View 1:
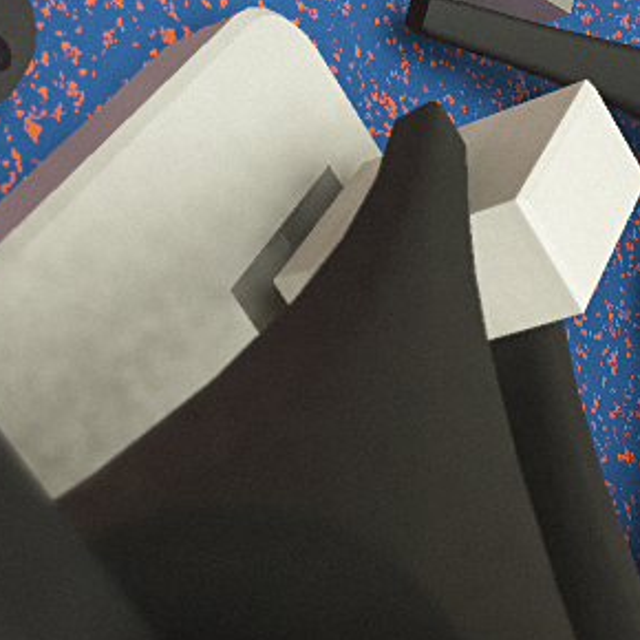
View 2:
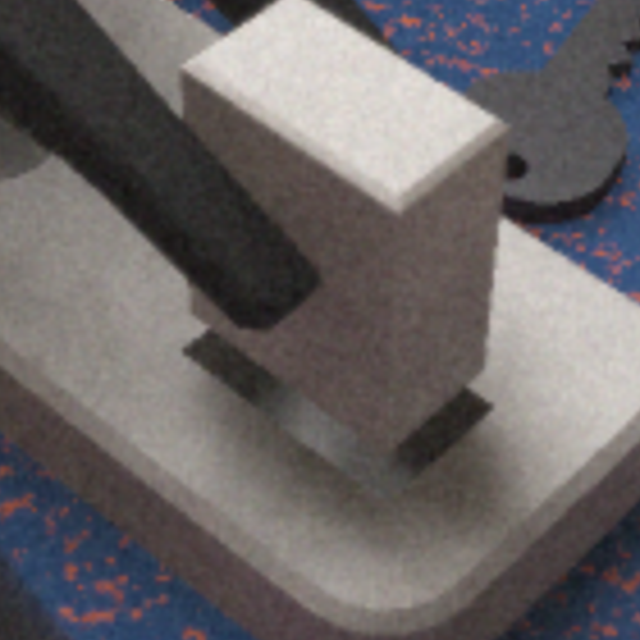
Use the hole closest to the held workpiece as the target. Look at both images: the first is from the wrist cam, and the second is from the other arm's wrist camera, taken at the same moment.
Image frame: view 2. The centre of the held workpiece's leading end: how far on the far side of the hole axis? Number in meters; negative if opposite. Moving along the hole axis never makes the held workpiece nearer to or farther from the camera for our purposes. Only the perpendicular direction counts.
0.0001
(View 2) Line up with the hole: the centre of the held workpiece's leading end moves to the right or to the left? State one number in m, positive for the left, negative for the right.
-0.0002
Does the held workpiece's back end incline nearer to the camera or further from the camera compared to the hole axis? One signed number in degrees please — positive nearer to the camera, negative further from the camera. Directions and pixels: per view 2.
0
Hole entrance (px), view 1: [317, 278]
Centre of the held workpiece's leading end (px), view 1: [346, 269]
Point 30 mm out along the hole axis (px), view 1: [555, 200]
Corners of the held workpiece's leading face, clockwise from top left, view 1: [358, 174], [410, 256], [333, 373], [274, 284]
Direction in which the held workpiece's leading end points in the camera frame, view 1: [-0.80, 0.30, 0.52]
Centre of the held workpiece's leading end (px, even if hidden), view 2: [335, 347]
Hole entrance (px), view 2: [336, 379]
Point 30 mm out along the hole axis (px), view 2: [343, 131]
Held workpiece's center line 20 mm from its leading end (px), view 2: [340, 183]
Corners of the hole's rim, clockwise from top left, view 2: [179, 350], [291, 264], [495, 406], [386, 503]
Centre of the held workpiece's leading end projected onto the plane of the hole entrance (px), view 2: [334, 378]
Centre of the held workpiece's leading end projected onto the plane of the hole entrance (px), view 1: [317, 279]
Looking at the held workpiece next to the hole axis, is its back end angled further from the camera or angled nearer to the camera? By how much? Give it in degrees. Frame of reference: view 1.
0 degrees
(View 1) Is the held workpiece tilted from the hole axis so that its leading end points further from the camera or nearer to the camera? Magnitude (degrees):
0 degrees
